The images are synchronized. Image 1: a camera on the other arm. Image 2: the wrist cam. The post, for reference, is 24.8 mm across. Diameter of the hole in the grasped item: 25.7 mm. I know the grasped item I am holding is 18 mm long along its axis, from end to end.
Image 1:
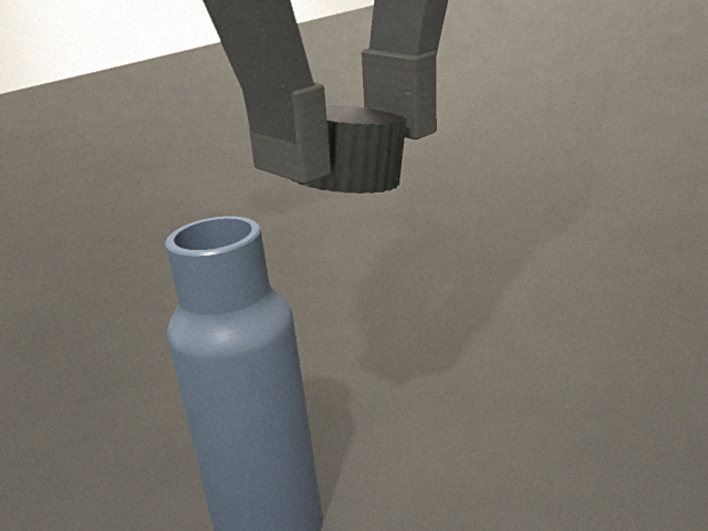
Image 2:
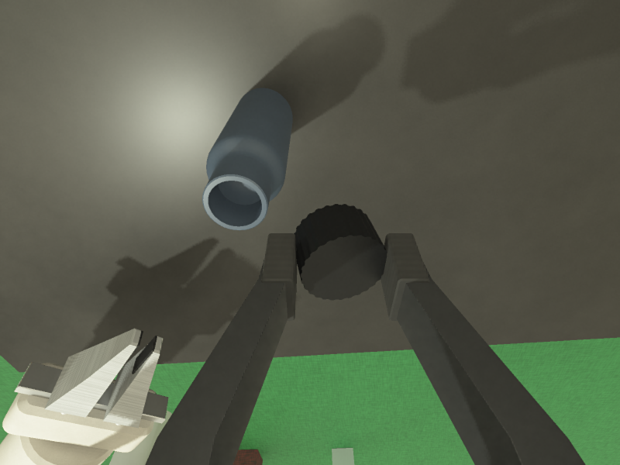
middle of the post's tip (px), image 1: (213, 233)
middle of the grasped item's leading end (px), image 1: (343, 178)
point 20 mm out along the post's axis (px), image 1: (198, 160)
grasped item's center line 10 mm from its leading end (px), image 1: (346, 142)
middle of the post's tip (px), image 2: (235, 204)
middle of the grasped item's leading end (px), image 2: (332, 237)
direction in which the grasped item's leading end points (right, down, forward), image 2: [-0.20, -0.64, 0.75]
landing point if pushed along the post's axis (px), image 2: (331, 229)
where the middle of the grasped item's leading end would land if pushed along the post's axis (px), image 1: (345, 198)

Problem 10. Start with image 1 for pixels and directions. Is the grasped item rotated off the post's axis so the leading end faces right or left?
left

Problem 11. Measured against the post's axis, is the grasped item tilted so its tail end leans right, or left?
right

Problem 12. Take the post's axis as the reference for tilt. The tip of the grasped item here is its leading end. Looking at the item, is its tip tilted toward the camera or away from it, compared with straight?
toward

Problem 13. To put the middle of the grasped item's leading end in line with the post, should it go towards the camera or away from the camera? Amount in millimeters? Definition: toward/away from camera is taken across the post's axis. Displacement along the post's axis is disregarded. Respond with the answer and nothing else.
13 mm towards

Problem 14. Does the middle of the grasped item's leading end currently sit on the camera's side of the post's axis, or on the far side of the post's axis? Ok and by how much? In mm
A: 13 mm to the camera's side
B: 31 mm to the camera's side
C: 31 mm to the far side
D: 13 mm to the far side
D

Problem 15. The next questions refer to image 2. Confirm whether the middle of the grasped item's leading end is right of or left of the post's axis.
right

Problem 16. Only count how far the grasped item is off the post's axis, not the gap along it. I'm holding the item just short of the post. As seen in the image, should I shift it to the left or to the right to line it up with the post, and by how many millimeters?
To the left, 38 mm

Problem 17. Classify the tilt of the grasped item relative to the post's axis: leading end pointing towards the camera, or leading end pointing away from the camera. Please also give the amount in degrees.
1.5° towards

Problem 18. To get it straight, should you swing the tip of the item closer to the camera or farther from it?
farther

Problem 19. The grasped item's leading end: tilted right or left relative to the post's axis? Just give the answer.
left

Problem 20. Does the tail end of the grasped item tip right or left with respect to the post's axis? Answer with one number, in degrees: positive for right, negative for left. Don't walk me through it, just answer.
11.7
